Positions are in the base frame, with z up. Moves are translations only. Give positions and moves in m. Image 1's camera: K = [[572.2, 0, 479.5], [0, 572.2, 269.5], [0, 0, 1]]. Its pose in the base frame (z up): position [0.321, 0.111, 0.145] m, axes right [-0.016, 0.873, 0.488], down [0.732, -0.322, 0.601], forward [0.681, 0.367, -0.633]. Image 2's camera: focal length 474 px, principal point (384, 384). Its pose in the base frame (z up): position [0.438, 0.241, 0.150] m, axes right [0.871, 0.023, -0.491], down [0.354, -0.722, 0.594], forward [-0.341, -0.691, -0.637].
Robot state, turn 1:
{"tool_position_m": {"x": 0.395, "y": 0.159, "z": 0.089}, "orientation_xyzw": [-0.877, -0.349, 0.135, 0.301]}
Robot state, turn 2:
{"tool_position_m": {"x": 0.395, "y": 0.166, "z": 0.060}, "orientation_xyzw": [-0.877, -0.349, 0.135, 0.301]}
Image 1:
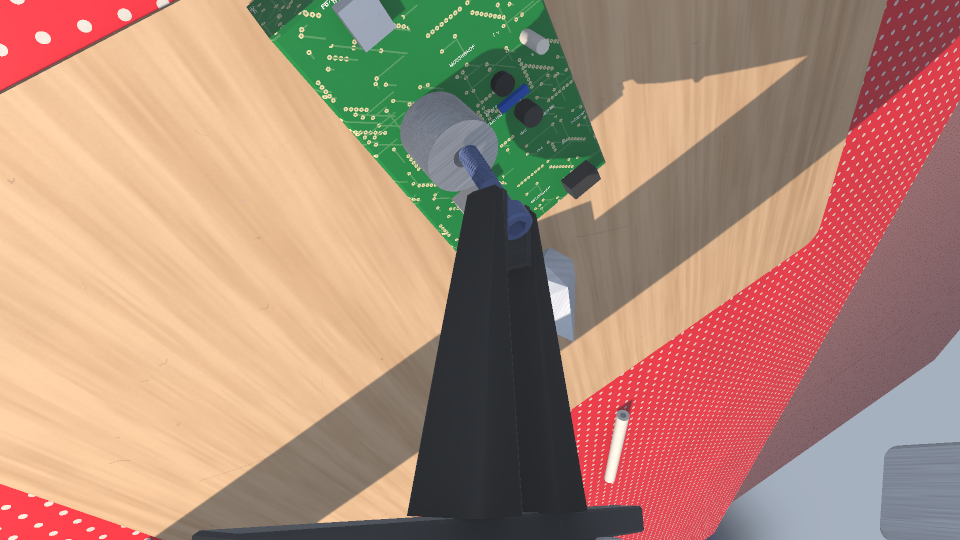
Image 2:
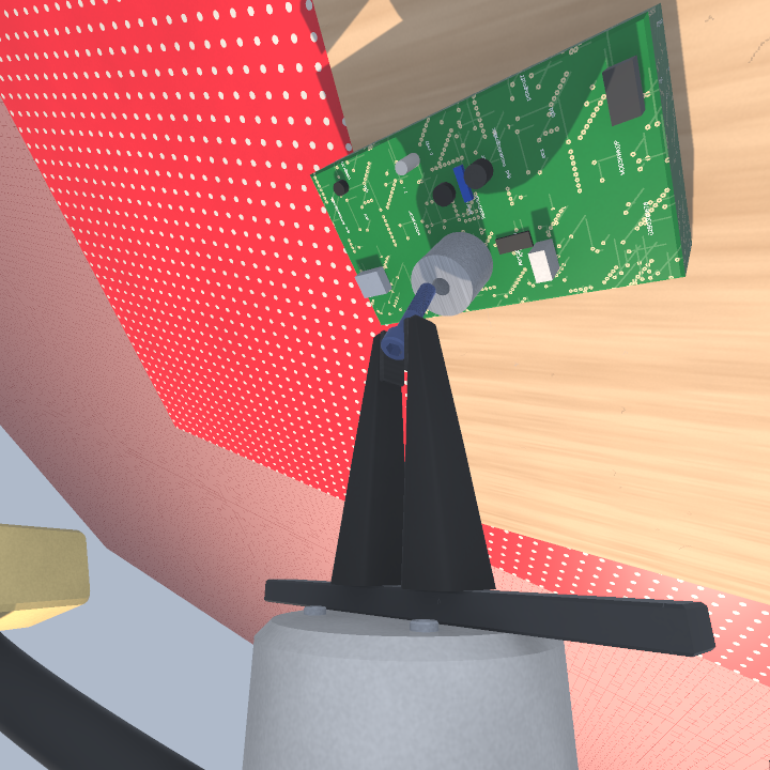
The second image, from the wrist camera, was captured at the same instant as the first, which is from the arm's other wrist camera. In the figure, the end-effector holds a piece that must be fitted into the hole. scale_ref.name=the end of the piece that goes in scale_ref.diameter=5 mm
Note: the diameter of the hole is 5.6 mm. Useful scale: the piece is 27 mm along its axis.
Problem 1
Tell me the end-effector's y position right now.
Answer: 0.166
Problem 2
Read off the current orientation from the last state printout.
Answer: [-0.877, -0.349, 0.135, 0.301]
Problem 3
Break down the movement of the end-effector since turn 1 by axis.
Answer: {"x": 0.000, "y": 0.007, "z": -0.029}
